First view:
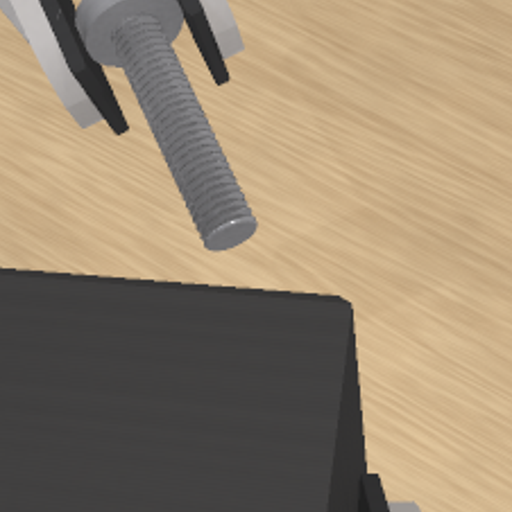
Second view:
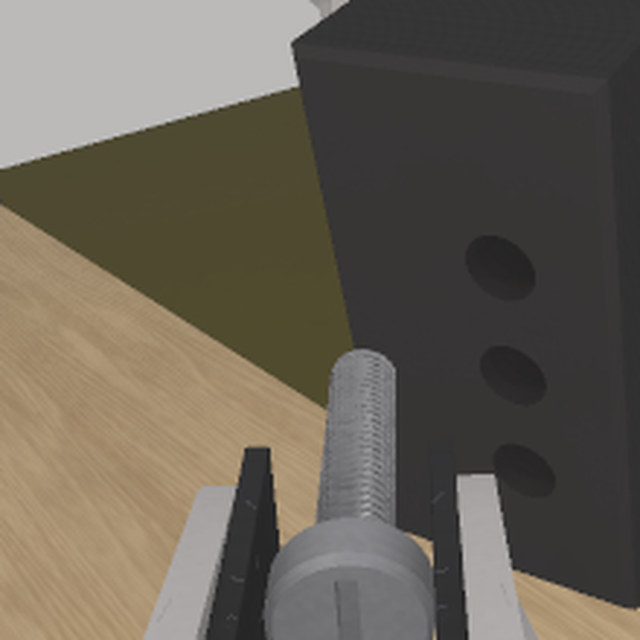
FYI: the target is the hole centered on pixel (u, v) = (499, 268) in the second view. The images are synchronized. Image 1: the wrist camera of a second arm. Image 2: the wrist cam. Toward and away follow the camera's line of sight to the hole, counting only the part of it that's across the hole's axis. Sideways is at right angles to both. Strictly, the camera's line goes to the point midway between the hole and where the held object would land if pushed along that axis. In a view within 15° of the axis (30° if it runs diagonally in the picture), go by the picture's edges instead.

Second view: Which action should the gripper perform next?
Tilt the gripped bolt's tail end 19 degrees left and 27 degrees farther from the camera, pivoting on its tip. Move the gripped bolt 0.0033 m right and 0.0055 m closer to the camera. Then push it straight in.
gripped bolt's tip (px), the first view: [232, 236]
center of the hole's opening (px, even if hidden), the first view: [135, 373]
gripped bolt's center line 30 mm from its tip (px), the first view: [125, 11]
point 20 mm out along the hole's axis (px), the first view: [177, 188]
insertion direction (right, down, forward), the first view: [-0.15, 0.90, -0.41]
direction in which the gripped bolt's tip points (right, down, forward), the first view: [0.40, 0.86, -0.32]
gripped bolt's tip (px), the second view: [363, 376]
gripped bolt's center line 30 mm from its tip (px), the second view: [350, 617]
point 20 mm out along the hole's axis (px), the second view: [394, 398]
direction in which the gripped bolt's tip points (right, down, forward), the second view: [-0.03, -0.39, 0.92]
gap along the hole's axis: 0.0162 m
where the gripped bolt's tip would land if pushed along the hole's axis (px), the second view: [449, 276]
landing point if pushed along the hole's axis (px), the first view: [203, 388]
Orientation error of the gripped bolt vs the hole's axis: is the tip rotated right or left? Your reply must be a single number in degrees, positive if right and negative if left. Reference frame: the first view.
33
